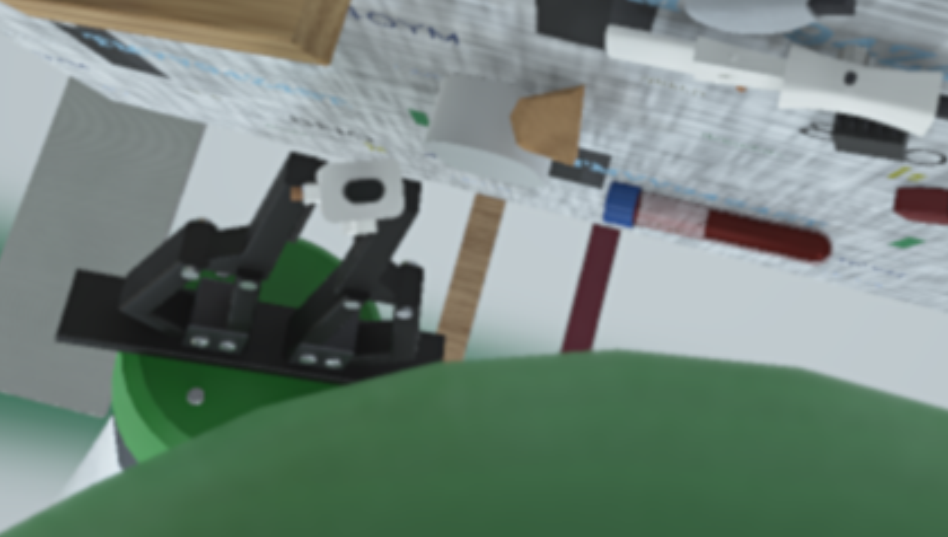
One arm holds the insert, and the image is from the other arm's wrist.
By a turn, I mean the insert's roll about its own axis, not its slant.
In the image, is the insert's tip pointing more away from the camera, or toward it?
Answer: Toward
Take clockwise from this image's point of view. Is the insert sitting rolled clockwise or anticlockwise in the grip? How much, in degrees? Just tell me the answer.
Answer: 19 degrees anticlockwise
